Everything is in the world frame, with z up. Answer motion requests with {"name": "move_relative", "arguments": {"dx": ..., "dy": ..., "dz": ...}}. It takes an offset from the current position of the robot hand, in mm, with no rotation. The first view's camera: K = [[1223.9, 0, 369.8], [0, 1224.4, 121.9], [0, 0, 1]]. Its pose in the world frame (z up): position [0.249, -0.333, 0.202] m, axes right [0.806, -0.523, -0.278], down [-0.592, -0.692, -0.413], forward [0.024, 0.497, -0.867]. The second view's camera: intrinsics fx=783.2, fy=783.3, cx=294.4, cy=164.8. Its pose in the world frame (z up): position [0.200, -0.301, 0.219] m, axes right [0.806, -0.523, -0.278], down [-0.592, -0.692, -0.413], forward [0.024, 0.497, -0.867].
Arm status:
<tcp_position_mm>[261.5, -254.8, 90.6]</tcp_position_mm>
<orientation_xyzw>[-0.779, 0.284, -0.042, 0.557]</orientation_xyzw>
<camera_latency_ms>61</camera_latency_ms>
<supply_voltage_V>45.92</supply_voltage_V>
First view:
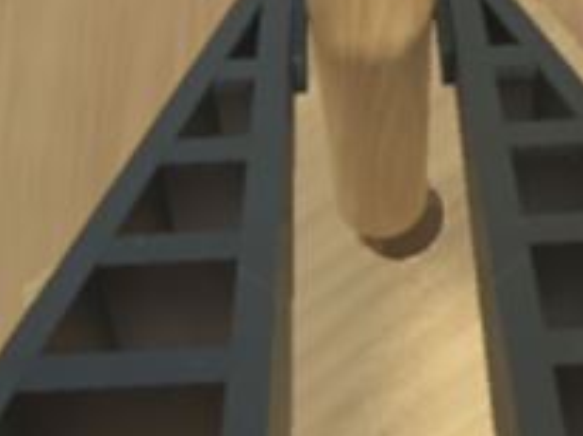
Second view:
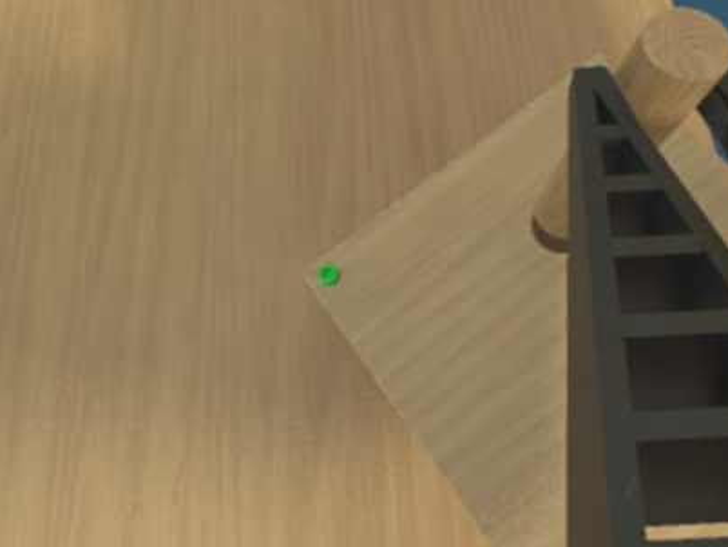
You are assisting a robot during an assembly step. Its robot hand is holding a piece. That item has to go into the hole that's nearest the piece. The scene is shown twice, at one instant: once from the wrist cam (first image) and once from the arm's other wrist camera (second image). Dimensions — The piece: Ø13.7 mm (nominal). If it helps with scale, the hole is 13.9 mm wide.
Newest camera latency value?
61 ms
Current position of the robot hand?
[261.5, -254.8, 90.6]
